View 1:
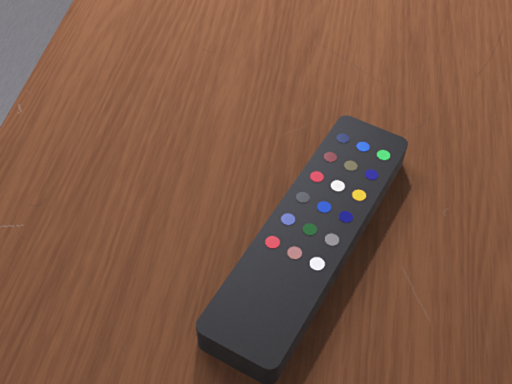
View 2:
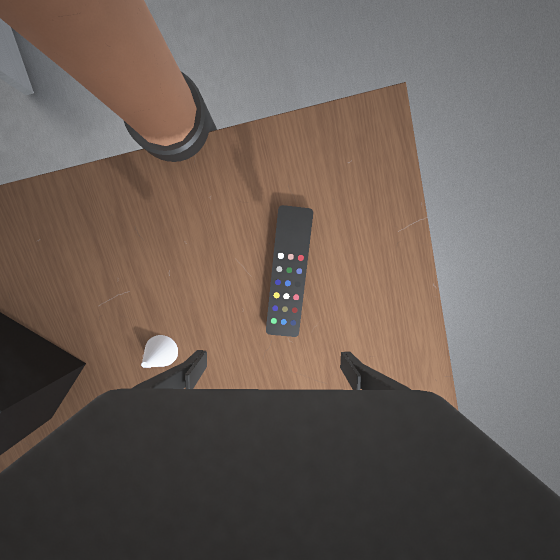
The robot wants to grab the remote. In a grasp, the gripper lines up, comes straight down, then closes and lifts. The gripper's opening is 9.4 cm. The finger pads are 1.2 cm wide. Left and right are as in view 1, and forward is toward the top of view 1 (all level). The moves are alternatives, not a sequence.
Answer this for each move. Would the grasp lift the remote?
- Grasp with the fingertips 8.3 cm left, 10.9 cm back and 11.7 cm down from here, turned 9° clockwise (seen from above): No
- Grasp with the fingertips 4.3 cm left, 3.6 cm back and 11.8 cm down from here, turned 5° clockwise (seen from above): Yes
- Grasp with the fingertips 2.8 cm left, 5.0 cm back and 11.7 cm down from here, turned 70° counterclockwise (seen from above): No
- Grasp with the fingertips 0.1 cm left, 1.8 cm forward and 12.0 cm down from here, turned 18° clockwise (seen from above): Yes
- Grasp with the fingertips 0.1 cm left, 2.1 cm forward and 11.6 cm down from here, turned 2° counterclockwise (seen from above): Yes
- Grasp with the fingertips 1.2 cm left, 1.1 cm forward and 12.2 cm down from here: Yes
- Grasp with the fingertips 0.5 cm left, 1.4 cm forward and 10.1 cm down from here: No
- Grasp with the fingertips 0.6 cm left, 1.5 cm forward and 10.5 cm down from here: No
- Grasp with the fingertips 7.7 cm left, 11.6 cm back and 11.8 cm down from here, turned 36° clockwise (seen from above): No
